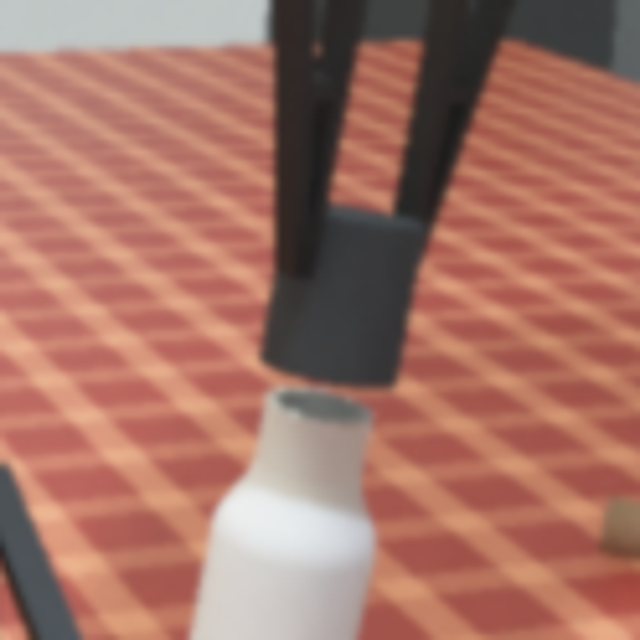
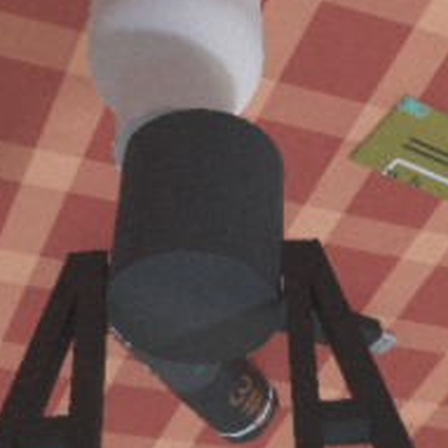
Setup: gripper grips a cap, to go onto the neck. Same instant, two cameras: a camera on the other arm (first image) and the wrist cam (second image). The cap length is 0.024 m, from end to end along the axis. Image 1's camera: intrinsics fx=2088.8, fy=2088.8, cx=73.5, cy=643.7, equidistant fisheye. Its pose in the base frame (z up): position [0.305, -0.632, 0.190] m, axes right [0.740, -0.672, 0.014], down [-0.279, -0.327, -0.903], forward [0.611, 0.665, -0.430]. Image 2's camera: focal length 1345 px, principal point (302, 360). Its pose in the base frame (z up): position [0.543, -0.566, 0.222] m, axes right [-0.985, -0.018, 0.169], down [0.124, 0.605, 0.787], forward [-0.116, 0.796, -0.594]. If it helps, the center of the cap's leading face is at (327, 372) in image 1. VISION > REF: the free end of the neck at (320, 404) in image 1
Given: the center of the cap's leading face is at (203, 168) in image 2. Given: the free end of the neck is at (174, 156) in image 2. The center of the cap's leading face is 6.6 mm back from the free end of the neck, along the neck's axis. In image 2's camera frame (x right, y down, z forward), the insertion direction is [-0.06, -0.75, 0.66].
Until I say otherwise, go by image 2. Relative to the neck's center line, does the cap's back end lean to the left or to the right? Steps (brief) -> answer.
Leading end at (203, 168)
20 mm back along its center line: (195, 284)
If it were straight, that would be at (205, 276)
The difference has a component of 9.6 px to the left
At about 8.22 px/mm, that's 9.6 / 8.22 = 1.2 mm
Its back end leans asin(1.2 / 20) = 3° that way, so its leading end points to the right
=> Left

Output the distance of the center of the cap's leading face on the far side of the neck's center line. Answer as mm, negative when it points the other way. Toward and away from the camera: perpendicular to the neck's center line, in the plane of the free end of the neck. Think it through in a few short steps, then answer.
Image 2: leading end at (203, 168), neck at (174, 156)
Image 1: leading end at (327, 372), neck at (320, 404)
Let g be the gap along the axis, d the offset away from image 2's camera, and s the offset to the right in image 2
s ≈ 3.9 mm
In image 2 it looks 1.5 mm out along the axis: 0.64 g + 0.77 d - 0.01 s = 1.5
In image 1 it looks 4.9 mm out along the axis: 0.96 g + 0.18 d - 0.21 s = 4.9
Solving: g = 6.6 mm, d = -3.5 mm
=> -3.5

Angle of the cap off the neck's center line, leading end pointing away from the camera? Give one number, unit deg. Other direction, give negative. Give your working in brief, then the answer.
Leading end at (203, 168)
20 mm back along its center line: (195, 284)
If it were straight, that would be at (205, 276)
The difference has a component of 8.2 px further from the camera
At about 5.83 px/mm, that's 8.2 / 5.83 = 1.4 mm
Its back end leans asin(1.4 / 20) = 4° that way, so its leading end points nearer to the camera
=> -4

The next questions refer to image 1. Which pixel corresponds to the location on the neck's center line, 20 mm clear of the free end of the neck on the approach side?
(345, 278)

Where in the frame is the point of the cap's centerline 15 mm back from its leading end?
(345, 274)

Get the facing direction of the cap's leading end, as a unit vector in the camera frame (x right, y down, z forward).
[-0.15, 0.94, 0.32]

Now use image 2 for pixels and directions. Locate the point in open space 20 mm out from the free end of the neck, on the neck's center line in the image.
(173, 259)

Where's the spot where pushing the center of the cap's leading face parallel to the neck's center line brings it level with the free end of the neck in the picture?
(203, 136)

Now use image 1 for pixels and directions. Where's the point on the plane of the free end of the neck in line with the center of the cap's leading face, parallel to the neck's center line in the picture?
(319, 413)

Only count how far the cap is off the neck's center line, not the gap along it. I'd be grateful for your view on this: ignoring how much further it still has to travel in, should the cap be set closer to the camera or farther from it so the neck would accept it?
farther

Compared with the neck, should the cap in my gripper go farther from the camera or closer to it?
It should go farther from the camera.

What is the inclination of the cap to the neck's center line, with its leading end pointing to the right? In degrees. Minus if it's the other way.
1

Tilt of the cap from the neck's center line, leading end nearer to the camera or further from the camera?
Nearer

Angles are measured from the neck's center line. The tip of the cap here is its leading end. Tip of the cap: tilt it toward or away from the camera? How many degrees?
Away, 5°
